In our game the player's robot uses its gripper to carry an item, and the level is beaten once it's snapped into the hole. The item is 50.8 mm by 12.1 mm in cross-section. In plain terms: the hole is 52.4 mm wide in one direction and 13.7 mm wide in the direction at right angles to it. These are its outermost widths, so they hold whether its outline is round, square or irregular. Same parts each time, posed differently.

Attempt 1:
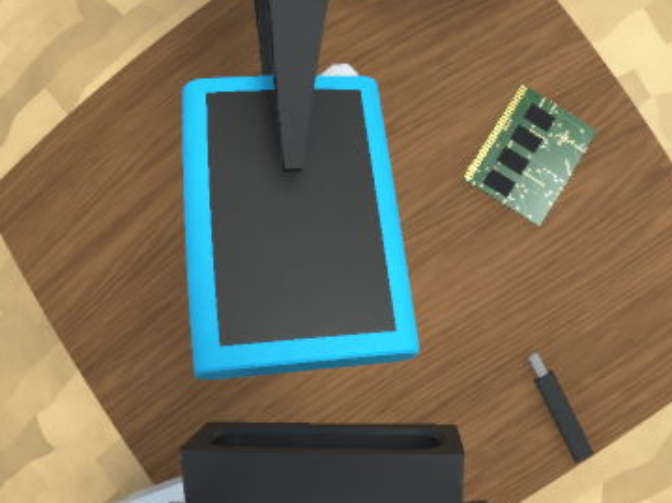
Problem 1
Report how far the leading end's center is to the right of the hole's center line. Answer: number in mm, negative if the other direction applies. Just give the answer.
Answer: -2.8

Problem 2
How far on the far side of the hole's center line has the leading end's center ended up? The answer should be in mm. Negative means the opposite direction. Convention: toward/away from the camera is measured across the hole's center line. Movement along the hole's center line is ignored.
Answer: 1.4

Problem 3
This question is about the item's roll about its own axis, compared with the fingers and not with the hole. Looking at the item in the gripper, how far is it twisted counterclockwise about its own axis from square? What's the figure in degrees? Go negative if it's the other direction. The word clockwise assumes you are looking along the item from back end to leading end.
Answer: 3

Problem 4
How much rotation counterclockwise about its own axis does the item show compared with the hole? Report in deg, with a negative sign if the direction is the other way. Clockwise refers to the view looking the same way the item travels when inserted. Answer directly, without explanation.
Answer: 17

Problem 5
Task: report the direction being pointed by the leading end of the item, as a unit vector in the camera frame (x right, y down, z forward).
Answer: [0.14, 0.98, -0.14]

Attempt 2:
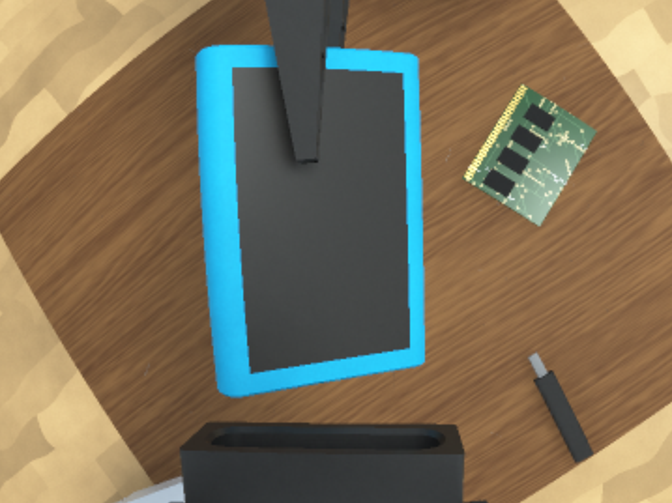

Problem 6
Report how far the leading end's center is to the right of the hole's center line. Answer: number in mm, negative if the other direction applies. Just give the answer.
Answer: 0.8

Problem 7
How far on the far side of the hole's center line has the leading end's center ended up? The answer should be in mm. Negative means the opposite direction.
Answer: 7.7

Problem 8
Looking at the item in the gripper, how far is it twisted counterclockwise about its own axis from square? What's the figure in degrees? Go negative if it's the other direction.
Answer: 28

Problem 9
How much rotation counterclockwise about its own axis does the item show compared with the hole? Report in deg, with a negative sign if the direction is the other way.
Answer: 28

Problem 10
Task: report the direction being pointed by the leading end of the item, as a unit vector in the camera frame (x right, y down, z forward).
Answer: [0.03, 0.95, 0.30]

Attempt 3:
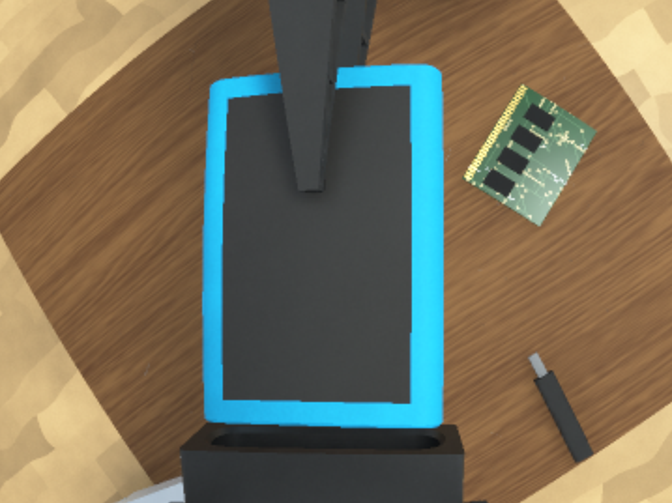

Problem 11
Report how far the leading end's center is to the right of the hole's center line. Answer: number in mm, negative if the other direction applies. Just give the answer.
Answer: -0.6

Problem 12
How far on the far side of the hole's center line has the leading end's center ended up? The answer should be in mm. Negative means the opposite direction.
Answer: -9.0

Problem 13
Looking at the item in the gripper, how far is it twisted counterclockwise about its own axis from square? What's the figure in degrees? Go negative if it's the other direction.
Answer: 0

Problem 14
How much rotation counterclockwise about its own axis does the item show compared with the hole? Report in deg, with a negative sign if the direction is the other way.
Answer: -5

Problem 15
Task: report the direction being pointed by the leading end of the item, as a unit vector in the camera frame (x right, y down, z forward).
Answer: [0.00, 1.00, 0.09]

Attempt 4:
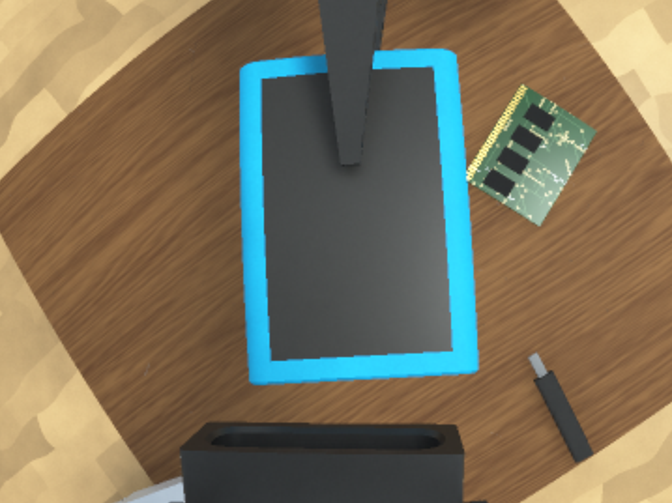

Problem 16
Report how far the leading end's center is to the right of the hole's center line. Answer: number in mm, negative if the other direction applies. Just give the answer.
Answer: 9.2

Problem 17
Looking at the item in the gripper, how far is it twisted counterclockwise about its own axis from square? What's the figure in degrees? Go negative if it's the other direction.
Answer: 0

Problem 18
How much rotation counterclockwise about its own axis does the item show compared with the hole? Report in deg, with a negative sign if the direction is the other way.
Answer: 1

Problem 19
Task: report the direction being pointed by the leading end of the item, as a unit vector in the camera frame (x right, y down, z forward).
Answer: [0.05, 1.00, 0.07]

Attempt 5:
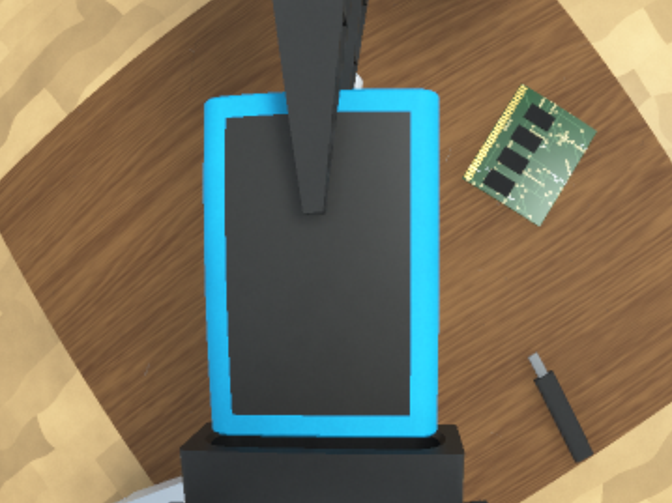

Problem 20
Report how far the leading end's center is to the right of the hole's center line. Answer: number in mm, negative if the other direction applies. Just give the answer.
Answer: 0.0

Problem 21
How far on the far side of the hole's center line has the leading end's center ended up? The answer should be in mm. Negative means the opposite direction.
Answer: 0.0

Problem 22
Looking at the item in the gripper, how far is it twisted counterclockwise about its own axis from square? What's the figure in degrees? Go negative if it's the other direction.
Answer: 0

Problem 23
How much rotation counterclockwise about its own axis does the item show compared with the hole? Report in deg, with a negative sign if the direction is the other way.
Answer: 0

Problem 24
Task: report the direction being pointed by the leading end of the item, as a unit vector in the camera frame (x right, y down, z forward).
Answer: [0.00, 0.98, 0.20]

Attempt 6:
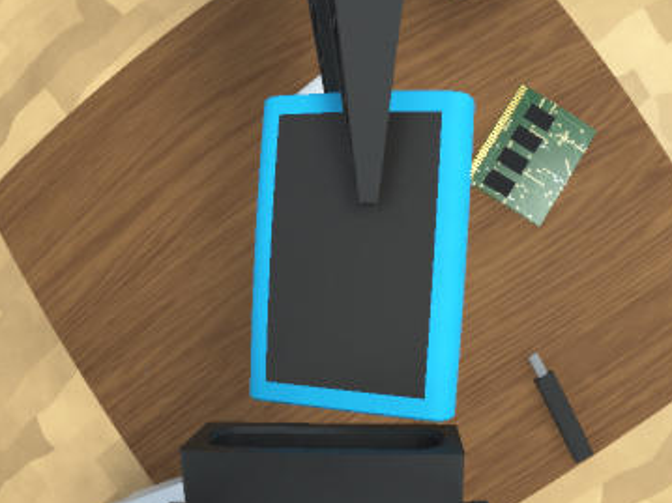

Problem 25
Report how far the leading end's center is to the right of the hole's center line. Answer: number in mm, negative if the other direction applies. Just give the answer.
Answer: 6.0

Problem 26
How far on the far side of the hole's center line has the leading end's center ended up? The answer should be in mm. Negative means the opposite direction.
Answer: 10.2

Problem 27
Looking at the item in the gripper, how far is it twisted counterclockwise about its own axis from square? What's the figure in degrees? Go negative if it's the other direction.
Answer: -25

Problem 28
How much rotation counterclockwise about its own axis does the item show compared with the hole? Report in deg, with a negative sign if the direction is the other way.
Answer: -13

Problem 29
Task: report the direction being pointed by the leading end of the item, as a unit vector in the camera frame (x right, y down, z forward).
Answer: [-0.06, 0.98, 0.17]

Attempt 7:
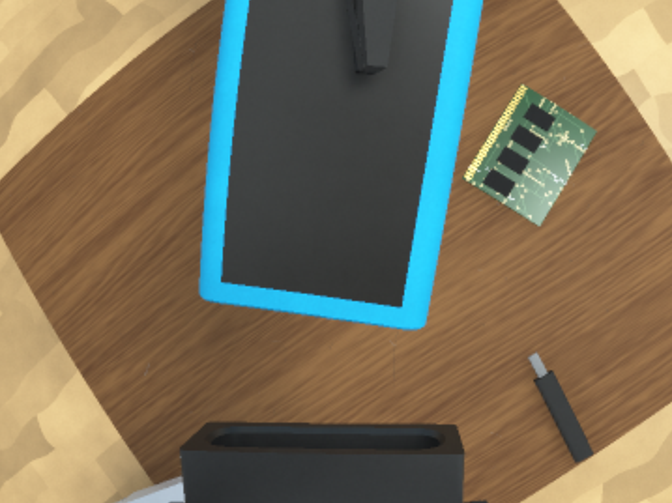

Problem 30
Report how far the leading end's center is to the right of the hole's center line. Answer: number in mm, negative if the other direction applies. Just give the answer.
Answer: -2.0

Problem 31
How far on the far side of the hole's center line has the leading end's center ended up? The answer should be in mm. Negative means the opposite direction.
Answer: 2.9

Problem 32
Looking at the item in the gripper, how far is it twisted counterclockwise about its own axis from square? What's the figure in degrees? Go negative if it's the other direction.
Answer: -27

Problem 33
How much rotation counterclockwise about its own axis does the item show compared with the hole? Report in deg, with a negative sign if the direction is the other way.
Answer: 1

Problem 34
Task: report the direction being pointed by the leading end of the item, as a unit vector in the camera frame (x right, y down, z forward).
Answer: [-0.15, 0.89, 0.43]

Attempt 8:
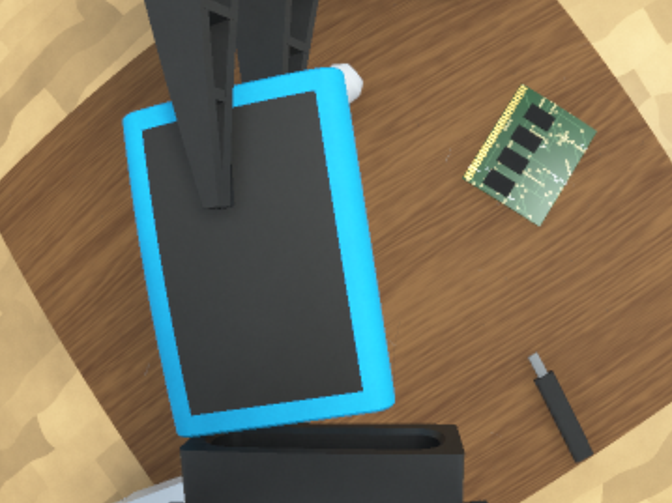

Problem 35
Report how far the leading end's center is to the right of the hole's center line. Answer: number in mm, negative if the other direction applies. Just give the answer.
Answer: -8.8

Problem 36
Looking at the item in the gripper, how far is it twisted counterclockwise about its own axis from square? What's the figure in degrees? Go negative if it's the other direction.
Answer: 21

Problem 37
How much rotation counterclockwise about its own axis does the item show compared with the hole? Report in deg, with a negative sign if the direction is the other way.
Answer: 0

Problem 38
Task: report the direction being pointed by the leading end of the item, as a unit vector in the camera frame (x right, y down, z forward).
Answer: [0.15, 0.97, 0.20]
